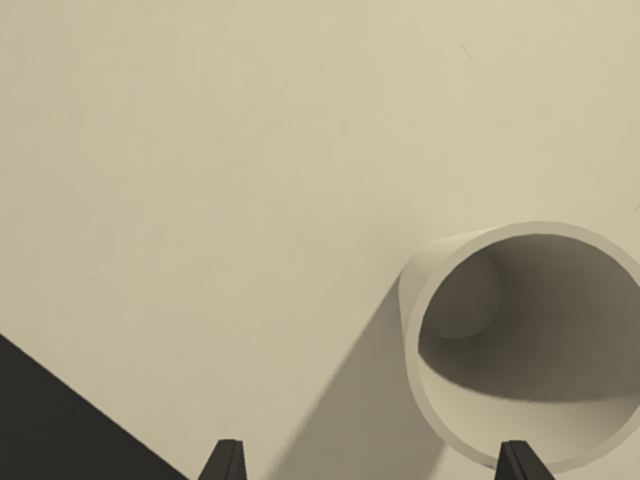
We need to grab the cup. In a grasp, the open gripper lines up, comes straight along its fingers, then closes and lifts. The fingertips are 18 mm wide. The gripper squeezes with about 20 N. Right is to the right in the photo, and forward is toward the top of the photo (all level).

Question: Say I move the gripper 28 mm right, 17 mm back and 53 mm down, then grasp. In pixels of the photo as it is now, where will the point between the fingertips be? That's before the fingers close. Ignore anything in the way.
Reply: (430, 430)

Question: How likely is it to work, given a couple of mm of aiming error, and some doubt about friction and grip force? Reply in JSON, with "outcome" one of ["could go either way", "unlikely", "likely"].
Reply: {"outcome": "unlikely"}

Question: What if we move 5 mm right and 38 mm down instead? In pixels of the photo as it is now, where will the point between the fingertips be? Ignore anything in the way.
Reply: (375, 404)

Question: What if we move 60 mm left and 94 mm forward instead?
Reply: (149, 120)

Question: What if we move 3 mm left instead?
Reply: (359, 462)

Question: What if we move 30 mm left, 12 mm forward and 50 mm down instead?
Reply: (281, 358)

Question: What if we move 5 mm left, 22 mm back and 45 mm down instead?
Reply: (346, 451)

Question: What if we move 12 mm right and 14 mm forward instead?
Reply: (413, 413)
